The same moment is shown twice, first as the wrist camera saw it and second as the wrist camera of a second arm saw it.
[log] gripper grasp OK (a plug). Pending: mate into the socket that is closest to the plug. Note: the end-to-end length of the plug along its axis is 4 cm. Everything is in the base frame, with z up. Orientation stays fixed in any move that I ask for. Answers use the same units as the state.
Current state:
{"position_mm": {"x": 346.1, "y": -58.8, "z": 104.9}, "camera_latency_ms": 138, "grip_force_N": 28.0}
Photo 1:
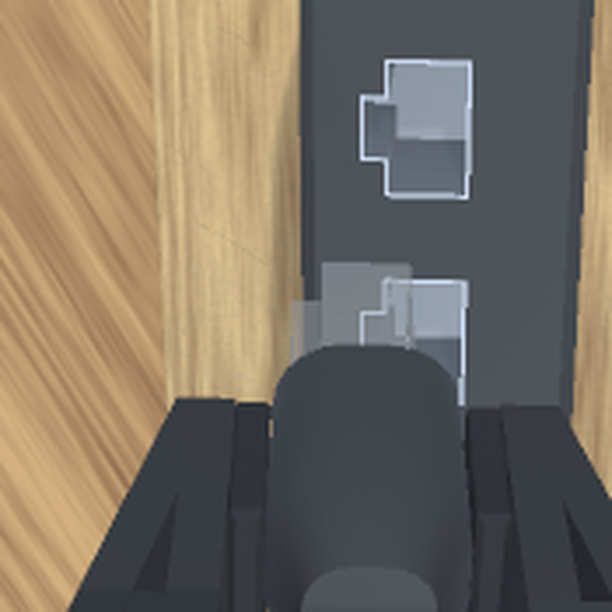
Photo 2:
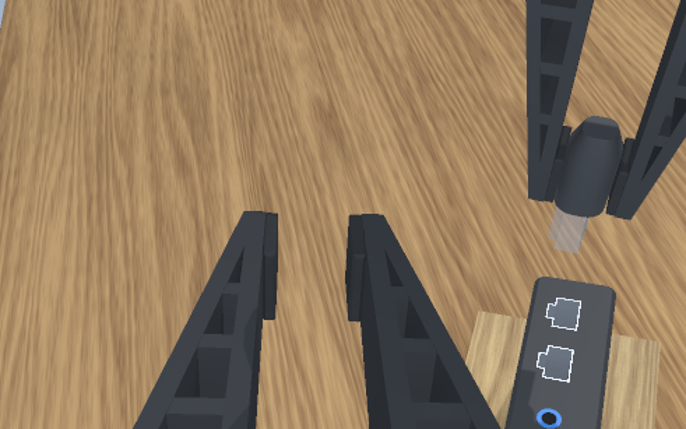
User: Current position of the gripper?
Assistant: {"x": 346.1, "y": -58.8, "z": 104.9}

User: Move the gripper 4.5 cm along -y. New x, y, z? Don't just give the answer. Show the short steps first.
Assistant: Now at {"x": 346.1, "y": -58.8, "z": 104.9}
Move by {"x": 0.0, "y": -45.0, "z": 0.0}
x: 346.1 + 0.0 = 346.1
y: -58.8 - 45.0 = -103.8
z: 104.9 + 0.0 = 104.9
So: {"x": 346.1, "y": -103.8, "z": 104.9}

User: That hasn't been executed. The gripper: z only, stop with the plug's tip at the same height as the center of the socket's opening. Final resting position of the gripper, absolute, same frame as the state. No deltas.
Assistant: {"x": 346.1, "y": -58.8, "z": 68.8}
